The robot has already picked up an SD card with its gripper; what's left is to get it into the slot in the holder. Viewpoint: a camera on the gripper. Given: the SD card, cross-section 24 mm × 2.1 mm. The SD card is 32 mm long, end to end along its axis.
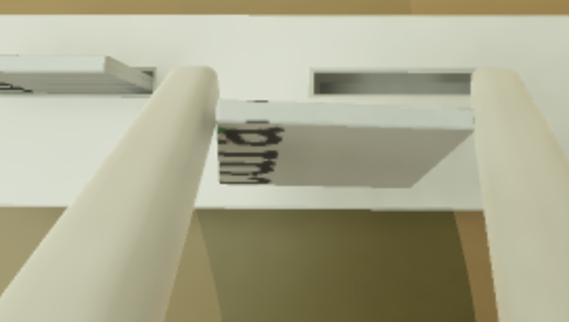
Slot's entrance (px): (400, 83)
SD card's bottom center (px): (316, 178)
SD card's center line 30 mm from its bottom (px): (346, 119)
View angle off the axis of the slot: 6.9°
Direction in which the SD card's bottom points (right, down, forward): [-0.15, 0.36, 0.92]
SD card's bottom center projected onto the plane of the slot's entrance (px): (323, 179)
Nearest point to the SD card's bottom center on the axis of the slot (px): (402, 70)
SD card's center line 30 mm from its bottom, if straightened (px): (290, 174)

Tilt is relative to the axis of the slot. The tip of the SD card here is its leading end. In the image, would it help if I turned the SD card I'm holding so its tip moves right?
Yes

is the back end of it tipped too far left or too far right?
right

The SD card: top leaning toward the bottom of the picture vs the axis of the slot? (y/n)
No

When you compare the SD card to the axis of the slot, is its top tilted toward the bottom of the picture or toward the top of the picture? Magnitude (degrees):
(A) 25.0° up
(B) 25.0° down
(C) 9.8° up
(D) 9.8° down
C

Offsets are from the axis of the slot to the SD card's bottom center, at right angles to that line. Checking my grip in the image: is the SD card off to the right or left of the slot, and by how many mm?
Left, 11.0 mm

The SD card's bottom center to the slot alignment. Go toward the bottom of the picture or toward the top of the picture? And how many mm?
Up, 13.7 mm

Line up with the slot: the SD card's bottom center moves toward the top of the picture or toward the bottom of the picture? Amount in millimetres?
Up, 13.7 mm

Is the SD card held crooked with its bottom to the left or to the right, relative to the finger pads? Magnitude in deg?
Left, 9.7°
